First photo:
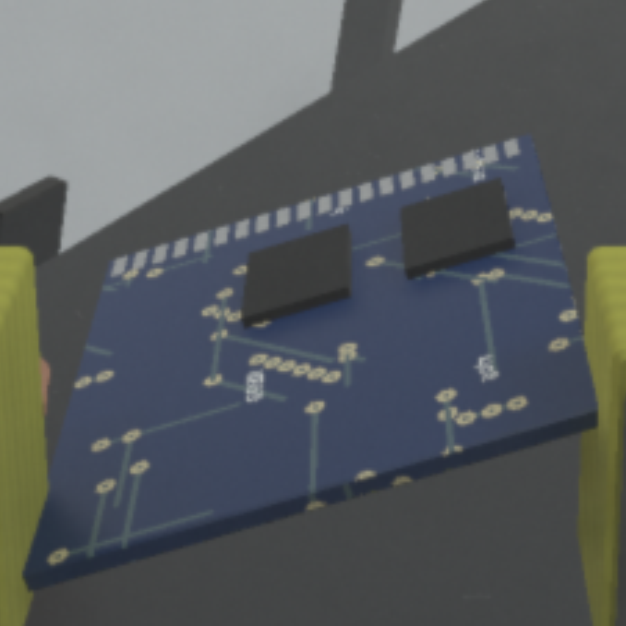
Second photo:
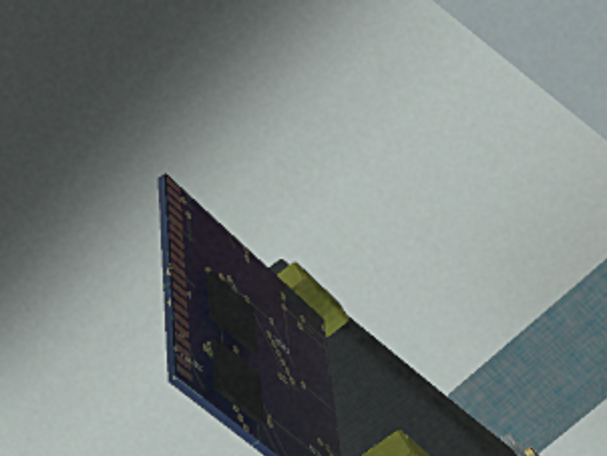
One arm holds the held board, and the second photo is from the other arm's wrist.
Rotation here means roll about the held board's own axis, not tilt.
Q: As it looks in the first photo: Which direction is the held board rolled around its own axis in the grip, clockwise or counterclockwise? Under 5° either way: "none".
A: counterclockwise

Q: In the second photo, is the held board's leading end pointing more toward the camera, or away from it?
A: toward
